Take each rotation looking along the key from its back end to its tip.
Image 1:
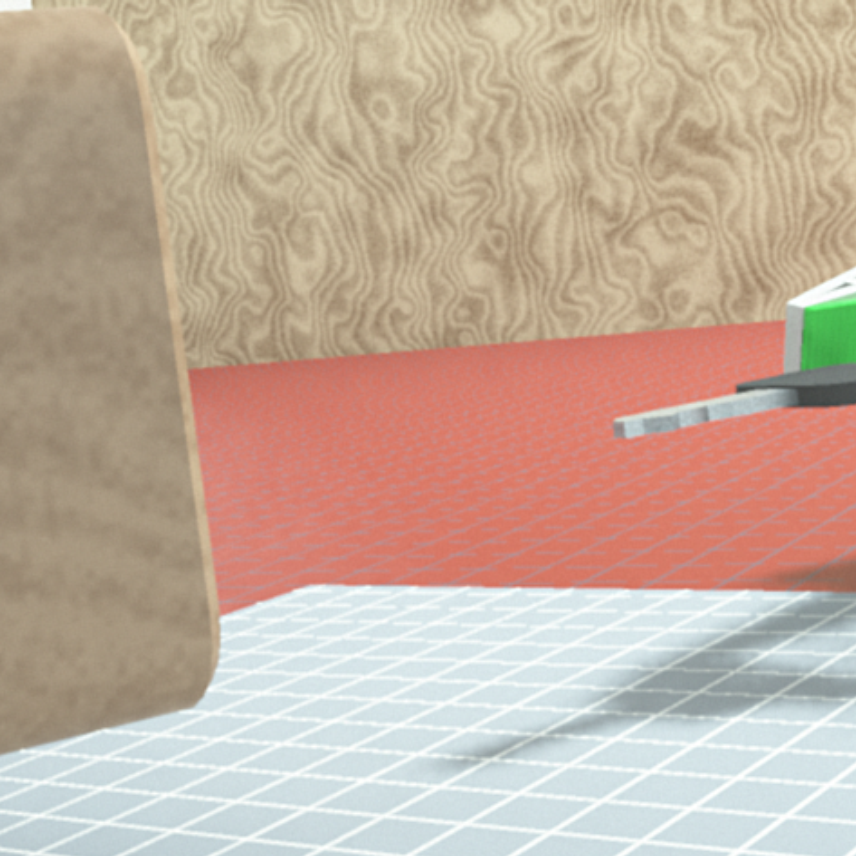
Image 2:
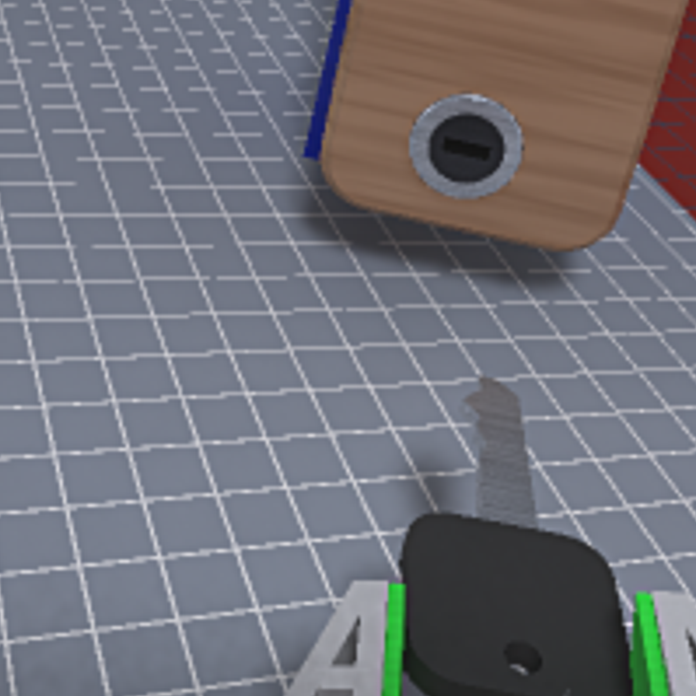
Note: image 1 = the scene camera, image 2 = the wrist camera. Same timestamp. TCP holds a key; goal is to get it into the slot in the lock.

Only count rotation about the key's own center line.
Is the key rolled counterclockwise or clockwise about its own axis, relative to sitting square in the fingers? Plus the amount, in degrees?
Clockwise, 13.0°
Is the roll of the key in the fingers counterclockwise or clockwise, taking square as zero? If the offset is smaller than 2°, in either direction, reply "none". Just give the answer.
Clockwise
